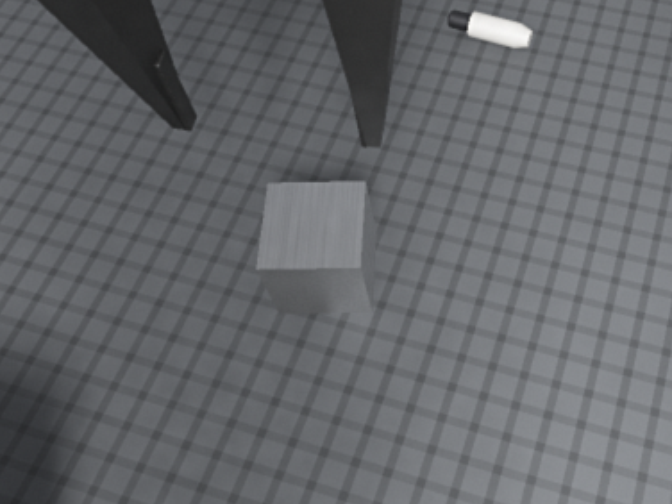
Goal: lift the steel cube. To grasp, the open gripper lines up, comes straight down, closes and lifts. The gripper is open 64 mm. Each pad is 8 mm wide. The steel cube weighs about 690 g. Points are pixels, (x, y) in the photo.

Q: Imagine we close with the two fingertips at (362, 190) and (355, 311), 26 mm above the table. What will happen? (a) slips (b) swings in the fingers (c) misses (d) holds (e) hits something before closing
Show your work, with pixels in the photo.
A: Way in: clear.
The fingers overlap it by 19 mm from their tips.
Width at the pads: 44 mm
Once gripped, the pads press on it head-on.
Weight: about 690 g
Center of mass: (321, 249), 18 mm horizontally from the middle of where it's gripped
The pads can hold that.
Answer: d
